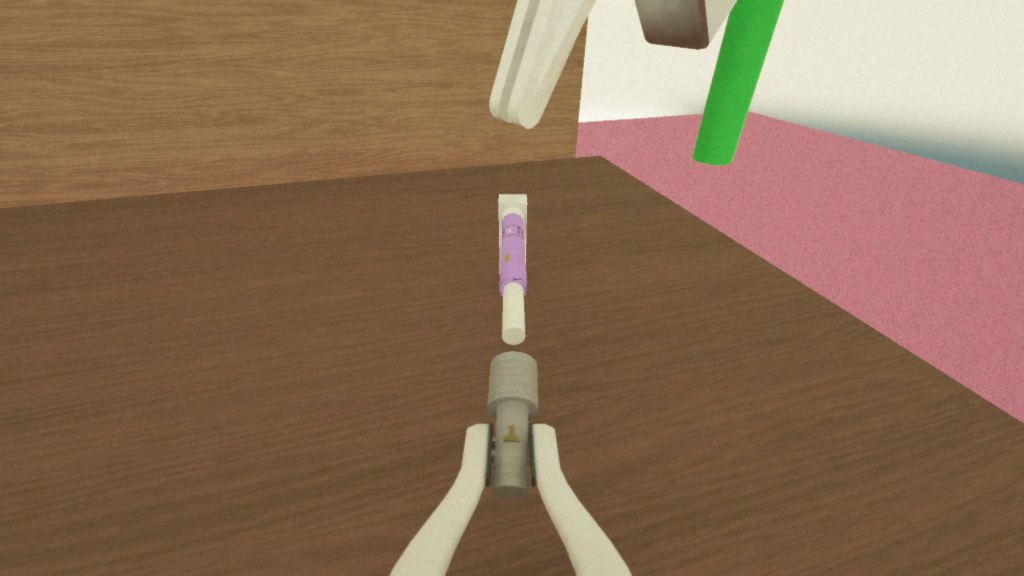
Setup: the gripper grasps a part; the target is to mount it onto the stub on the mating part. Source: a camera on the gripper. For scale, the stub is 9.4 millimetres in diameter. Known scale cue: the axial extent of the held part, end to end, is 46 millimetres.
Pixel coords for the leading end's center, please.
[513, 365]
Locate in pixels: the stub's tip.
[513, 336]
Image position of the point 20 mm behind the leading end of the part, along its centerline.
[512, 412]
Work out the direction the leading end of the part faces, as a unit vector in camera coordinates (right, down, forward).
[0.03, -0.69, 0.72]
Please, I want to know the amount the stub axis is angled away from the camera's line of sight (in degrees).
41
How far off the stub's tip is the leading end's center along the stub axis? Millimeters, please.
13 mm
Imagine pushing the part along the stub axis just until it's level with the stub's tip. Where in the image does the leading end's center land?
[513, 342]
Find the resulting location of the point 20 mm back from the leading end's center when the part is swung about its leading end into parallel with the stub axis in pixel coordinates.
[514, 407]
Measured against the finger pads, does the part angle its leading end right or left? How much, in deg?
2° right
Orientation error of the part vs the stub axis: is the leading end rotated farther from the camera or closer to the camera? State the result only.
closer
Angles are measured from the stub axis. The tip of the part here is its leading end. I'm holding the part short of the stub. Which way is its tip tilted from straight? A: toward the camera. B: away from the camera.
A
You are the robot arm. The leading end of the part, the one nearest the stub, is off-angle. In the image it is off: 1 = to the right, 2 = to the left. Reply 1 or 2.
1
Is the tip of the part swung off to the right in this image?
Yes.
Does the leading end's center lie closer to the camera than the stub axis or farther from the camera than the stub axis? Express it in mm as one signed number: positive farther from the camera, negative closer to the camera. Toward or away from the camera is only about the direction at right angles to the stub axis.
3
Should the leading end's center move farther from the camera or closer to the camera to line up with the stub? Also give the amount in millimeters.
3 mm closer
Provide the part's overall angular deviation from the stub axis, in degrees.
9
